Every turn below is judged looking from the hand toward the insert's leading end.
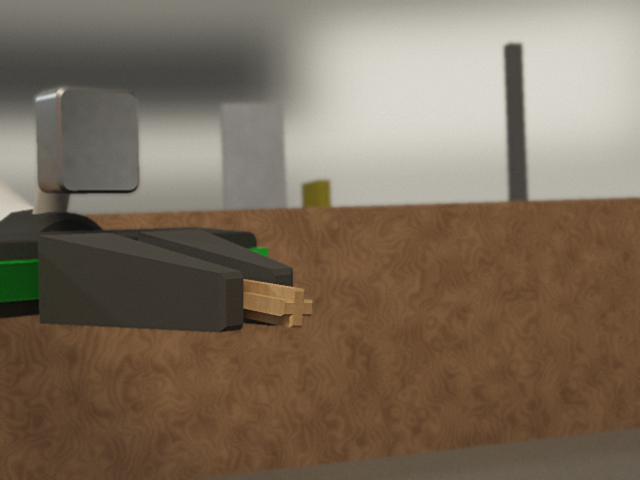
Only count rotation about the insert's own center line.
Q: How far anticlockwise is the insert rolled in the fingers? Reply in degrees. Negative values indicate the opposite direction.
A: 5
